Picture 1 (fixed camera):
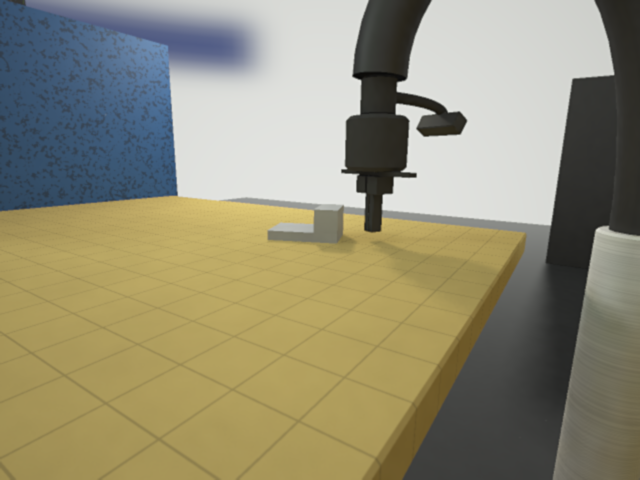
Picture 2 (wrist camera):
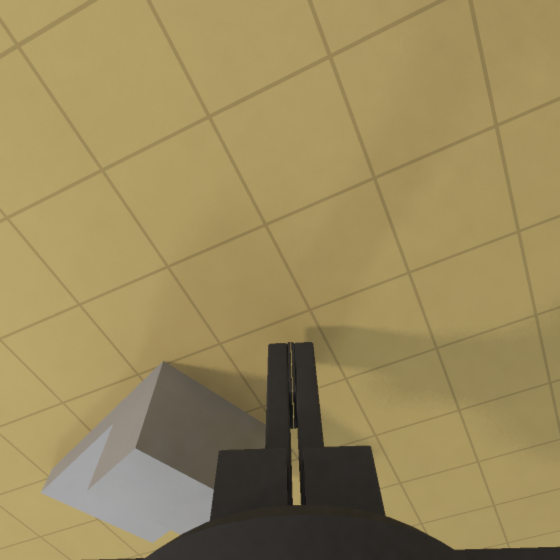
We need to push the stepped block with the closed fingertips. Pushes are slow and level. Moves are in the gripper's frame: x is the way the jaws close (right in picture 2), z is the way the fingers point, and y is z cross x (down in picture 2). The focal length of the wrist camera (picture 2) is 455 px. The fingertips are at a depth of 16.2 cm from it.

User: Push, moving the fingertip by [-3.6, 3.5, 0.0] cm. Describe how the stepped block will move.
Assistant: It slides along with almost no turn.

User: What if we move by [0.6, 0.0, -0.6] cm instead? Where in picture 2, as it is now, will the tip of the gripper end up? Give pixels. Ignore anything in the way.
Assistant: [309, 370]
